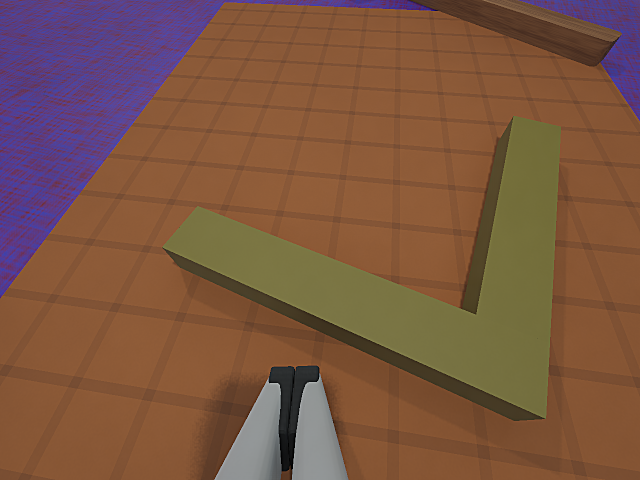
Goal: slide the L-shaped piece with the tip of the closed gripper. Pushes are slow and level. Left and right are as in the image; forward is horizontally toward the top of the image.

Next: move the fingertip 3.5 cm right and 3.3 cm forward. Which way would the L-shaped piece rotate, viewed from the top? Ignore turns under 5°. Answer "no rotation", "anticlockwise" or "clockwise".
no rotation

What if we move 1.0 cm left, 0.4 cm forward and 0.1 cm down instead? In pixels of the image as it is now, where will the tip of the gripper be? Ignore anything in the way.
(270, 371)
